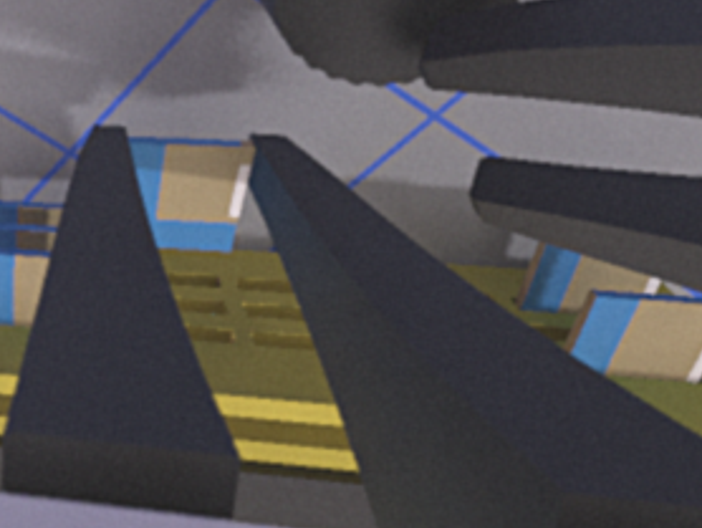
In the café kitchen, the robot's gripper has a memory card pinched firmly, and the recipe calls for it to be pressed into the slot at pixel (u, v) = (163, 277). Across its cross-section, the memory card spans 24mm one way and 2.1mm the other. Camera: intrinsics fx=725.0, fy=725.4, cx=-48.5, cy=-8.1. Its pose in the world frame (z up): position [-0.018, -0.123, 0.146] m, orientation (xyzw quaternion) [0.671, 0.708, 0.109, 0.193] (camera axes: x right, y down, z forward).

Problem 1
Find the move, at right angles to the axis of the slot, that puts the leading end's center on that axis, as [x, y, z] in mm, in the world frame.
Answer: [0.0, -0.2, -4.6]
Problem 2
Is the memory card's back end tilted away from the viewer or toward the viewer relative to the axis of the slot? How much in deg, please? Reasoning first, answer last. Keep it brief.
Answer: If it were straight, the memory card would be seen about 48° from end-on
It's seen about 38° from end-on
Its back end leans 48 - 38 = 10° toward the viewer, so its leading end points away from the viewer
Answer: Toward, 10°
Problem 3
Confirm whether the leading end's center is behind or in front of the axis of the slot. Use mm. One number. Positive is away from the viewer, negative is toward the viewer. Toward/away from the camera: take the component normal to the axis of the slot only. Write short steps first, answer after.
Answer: Leading end at (172, 244), slot at (163, 277)
Gap along the axis ≈ 14.5 mm
Pushed straight in, it lands at (166, 293)
Its miss has a component of 14.4 px toward the viewer
Scale that way ≈ 3.23 px/mm
Offset = 14.4 / 3.23 = 4.5 mm
Answer: -4.5
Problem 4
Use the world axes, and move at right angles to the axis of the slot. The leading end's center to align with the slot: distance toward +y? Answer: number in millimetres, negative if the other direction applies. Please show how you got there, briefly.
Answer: Move to the right ≈ -1.2 mm, along [-0.05, 0.97, 0.22]
Move away from the viewer ≈ 4.5 mm, along [-0.01, 0.22, -0.98]
y: -1.2 × 0.97 + 4.5 × 0.22 = -0.2 mm
Answer: -0.2
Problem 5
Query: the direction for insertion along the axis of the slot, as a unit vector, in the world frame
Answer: [1.00, 0.06, 0.00]
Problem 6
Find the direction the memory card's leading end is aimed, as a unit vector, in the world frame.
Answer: [0.98, 0.07, -0.17]
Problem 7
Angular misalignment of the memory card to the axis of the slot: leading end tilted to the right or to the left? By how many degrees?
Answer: Left, 1°
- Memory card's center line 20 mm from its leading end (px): (182, 183)
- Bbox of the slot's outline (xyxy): [107, 267, 220, 287]
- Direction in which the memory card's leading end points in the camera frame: [0.07, 0.82, 0.56]
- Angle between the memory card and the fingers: 72°
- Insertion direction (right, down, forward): [0.03, 0.91, 0.41]
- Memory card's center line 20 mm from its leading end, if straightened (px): (181, 171)
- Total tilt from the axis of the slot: 10°
